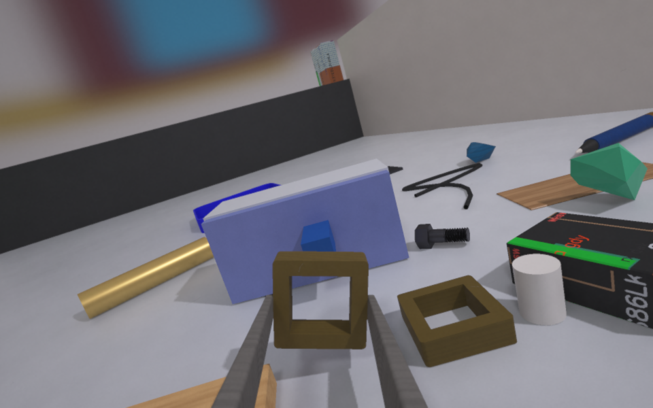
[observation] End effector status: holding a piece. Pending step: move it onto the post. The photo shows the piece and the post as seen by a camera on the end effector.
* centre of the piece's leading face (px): (320, 293)
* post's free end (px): (319, 254)
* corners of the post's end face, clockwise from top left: (300, 244), (329, 236), (337, 263), (309, 271)
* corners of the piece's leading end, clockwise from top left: (276, 250), (365, 251), (363, 333), (278, 332)
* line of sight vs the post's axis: 23 degrees
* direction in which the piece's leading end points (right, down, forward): [0.00, -0.17, 0.99]
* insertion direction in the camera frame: [-0.01, -0.25, 0.97]
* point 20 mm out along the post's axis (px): (318, 269)
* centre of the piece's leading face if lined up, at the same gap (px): (318, 293)
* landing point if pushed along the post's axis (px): (321, 254)
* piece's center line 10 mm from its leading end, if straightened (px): (320, 304)
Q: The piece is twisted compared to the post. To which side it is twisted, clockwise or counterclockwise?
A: Clockwise
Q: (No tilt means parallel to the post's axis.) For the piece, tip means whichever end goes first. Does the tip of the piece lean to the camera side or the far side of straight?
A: It leans to the far side, by 5°.
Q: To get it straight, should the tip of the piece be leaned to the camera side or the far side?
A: Lean it 5° to the camera side.
